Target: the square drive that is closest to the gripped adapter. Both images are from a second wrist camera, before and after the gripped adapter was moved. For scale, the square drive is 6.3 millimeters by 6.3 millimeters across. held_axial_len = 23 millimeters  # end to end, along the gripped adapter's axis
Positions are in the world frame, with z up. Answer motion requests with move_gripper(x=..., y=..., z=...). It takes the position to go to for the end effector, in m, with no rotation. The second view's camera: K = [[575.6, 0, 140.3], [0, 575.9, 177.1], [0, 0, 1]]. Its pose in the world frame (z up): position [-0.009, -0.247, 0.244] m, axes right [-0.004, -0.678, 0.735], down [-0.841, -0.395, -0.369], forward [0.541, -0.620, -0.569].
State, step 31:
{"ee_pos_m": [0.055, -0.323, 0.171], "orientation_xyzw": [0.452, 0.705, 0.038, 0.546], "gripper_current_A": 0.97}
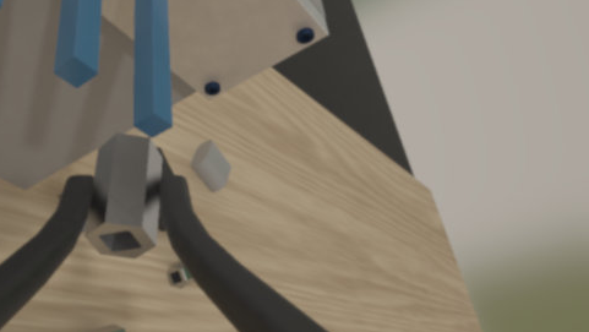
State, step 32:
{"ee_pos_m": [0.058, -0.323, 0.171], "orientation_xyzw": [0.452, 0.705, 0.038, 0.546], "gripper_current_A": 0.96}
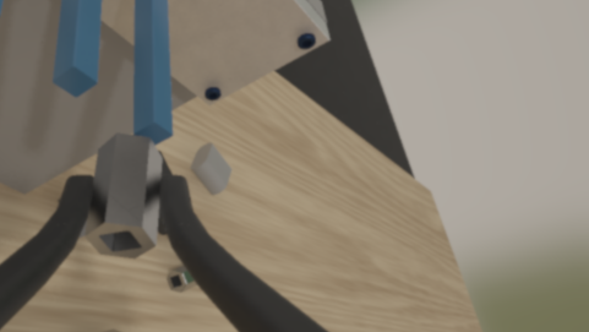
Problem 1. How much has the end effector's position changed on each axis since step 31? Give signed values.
[0.003, 0.000, 0.000]
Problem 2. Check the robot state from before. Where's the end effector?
[0.058, -0.323, 0.171]
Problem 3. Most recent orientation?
[0.452, 0.705, 0.038, 0.546]
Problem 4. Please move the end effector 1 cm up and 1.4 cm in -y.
move_gripper(x=0.058, y=-0.337, z=0.181)
